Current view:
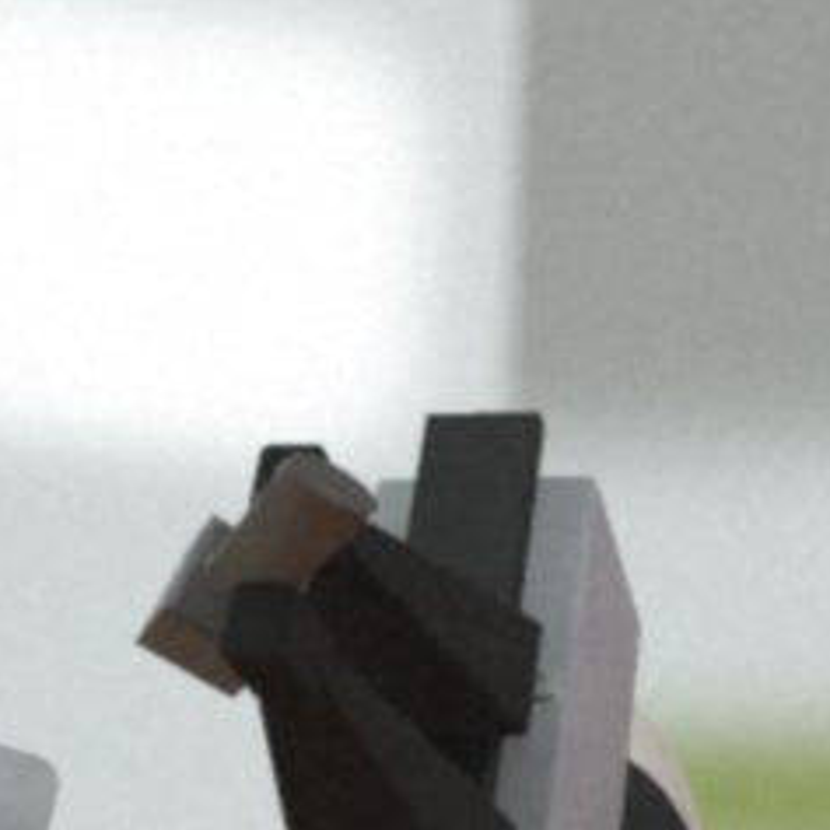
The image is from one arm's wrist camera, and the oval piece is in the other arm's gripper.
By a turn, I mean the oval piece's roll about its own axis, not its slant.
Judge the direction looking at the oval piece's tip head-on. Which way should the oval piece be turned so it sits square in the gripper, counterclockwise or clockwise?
Counterclockwise
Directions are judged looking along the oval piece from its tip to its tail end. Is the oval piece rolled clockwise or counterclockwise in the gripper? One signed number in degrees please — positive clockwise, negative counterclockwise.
15
